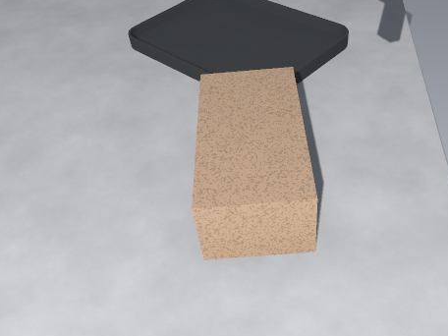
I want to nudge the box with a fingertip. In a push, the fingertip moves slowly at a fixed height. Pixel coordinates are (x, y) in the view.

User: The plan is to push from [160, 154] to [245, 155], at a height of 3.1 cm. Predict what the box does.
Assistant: It slides along with almost no turn.

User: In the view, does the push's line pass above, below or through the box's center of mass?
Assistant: Through it

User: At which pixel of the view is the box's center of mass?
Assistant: [252, 154]
